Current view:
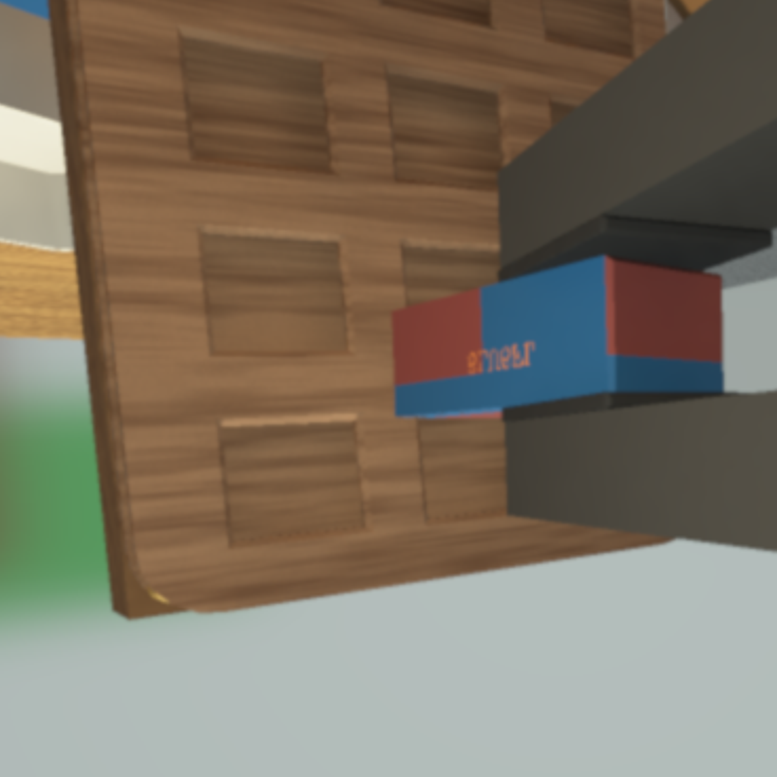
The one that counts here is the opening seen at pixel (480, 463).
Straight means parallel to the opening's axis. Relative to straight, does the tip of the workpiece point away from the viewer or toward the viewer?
toward
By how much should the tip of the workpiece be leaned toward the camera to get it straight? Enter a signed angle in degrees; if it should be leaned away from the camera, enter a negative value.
-7°
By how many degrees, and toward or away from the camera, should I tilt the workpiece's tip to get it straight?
7 degrees, away from the camera.
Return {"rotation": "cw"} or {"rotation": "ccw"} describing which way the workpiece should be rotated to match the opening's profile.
{"rotation": "ccw"}
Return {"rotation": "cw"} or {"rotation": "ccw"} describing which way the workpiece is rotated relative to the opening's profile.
{"rotation": "cw"}
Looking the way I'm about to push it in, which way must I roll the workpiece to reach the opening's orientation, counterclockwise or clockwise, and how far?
Counterclockwise, 2°.
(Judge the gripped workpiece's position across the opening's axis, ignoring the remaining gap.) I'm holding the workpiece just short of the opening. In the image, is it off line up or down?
up
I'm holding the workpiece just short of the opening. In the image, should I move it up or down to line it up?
down
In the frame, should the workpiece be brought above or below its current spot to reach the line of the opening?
Below
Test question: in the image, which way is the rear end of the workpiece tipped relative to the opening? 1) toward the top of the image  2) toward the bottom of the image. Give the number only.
2
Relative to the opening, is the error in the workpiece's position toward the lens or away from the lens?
Toward the lens
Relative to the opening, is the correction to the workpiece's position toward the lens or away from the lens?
Away from the lens
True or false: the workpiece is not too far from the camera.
True
